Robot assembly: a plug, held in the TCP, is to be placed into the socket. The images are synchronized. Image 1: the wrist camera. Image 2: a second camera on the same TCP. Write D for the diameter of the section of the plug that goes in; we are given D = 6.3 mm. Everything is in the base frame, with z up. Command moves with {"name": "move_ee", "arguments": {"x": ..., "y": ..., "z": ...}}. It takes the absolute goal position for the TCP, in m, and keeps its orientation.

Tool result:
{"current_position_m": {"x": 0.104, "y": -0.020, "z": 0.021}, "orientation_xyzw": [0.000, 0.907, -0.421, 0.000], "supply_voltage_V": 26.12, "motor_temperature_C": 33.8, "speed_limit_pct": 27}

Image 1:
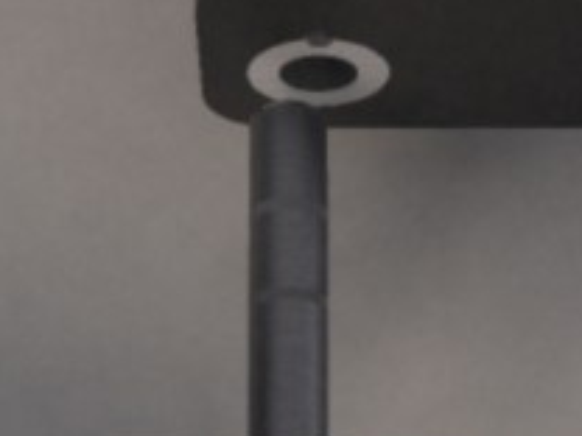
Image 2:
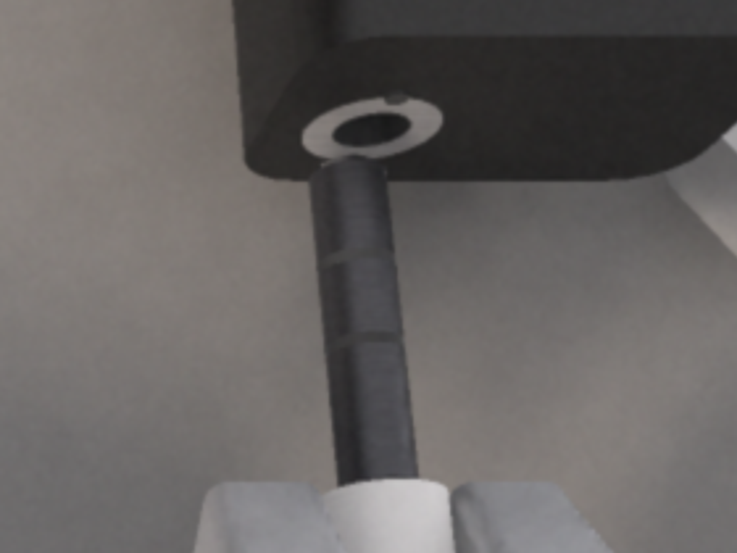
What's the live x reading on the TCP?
0.104 m
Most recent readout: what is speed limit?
27%
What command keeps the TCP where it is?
{"name": "move_ee", "arguments": {"x": 0.104, "y": -0.020, "z": 0.021}}
